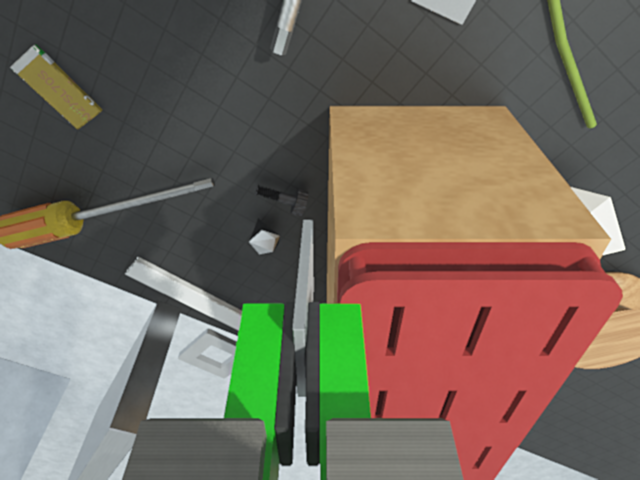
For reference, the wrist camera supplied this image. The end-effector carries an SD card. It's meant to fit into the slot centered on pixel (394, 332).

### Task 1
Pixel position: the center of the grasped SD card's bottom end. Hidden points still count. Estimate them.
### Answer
(308, 256)

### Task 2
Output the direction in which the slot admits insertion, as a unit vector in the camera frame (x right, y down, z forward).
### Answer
[0.00, -0.66, 0.76]

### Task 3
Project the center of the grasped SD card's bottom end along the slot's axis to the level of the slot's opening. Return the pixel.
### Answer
(309, 251)

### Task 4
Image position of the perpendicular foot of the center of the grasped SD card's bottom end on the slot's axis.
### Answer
(395, 337)

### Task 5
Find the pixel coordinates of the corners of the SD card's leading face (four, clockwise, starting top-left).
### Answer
(303, 219), (312, 219), (313, 288), (305, 288)

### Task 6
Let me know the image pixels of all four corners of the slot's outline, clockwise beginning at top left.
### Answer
(393, 306), (405, 306), (395, 355), (385, 355)

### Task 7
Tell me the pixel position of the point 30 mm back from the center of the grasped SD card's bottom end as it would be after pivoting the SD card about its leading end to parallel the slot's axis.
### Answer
(305, 357)

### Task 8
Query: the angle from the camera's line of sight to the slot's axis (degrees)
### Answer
54°

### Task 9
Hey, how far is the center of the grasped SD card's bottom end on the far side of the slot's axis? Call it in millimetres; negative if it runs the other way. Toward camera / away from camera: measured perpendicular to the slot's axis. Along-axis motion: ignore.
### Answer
-37.3

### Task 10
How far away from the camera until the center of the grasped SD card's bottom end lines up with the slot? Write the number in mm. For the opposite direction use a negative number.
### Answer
37.3
